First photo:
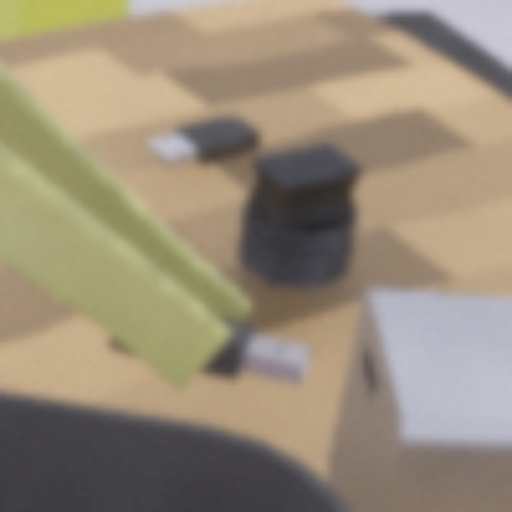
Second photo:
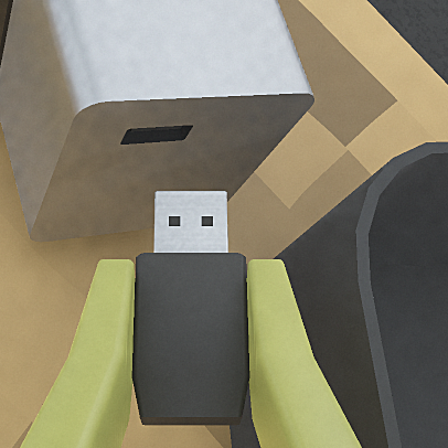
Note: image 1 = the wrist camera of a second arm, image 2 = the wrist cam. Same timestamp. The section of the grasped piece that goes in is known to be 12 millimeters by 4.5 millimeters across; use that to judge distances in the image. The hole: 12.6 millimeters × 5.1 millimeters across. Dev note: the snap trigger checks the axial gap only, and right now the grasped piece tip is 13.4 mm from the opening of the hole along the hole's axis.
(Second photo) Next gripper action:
Swing the grasped piece's back end 15 degrees right and 8 degrees away from the camera, pivoting on its tip. Turn it 21 degrees clockwise, as seen from its back end. Move the grasped piece 2.4 mm left and 1.0 mm away from the camera. Then slide it straight in.
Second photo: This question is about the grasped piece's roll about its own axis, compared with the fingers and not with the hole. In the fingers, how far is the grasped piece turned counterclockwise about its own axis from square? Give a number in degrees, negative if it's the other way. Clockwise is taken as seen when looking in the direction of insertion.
0
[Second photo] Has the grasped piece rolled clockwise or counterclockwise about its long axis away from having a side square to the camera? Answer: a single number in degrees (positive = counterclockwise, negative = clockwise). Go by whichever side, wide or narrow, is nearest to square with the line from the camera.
0
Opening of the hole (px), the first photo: (369, 372)
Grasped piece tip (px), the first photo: (306, 366)
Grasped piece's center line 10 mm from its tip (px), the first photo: (256, 354)
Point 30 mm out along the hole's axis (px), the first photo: (220, 365)
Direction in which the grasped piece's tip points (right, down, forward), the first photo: [0.96, 0.24, -0.11]
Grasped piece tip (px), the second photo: (190, 197)
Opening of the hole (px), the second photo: (156, 134)
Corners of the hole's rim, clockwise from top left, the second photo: (127, 128), (194, 124), (184, 140), (119, 144)
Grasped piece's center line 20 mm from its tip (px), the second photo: (190, 307)
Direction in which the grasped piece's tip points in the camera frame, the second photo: [0.00, -0.93, 0.36]
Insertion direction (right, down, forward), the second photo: [-0.28, -0.93, 0.24]
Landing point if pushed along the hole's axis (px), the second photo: (169, 128)
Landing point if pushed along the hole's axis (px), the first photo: (372, 369)
